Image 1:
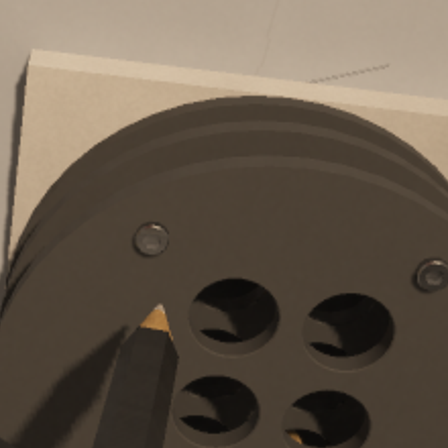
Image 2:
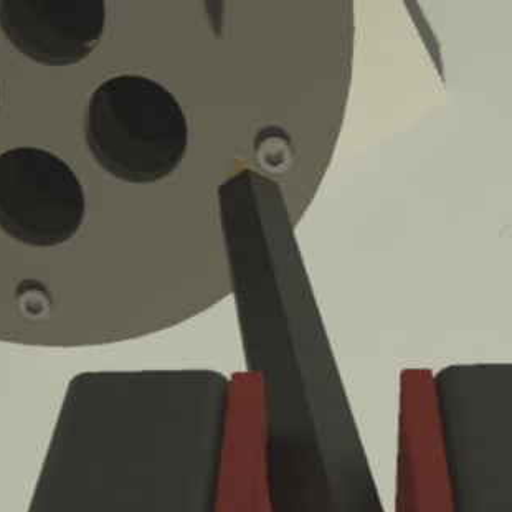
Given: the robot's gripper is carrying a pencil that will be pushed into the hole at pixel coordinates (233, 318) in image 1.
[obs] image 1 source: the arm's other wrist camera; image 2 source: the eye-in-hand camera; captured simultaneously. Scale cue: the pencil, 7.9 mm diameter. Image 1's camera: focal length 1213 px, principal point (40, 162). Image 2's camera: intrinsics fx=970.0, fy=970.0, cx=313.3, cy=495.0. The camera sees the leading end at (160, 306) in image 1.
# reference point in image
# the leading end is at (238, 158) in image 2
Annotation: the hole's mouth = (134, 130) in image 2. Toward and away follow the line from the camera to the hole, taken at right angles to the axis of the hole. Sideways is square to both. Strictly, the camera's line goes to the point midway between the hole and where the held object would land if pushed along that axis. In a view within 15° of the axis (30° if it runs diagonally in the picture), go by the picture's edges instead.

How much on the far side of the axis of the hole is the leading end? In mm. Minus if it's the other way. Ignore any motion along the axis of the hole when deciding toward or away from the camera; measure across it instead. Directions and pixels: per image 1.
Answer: -10.4

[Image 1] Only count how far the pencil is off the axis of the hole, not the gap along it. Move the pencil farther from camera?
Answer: Yes

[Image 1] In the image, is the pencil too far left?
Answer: Yes

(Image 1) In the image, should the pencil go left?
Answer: No

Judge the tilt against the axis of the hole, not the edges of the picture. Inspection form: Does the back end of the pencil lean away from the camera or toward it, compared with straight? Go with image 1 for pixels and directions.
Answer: The back end leans 7° toward the camera.

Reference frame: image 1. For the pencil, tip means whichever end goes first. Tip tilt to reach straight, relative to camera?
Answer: 7° toward the camera.

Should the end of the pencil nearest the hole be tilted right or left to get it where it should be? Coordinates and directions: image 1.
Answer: left

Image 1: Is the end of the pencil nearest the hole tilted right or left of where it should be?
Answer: right
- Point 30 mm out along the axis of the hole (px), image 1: (247, 431)
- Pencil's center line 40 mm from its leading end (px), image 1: (128, 445)
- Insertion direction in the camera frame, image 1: [0.08, -0.40, 0.91]
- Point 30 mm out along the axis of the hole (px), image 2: (93, 206)
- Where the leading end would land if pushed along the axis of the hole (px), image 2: (244, 129)
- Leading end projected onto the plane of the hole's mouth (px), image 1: (159, 265)
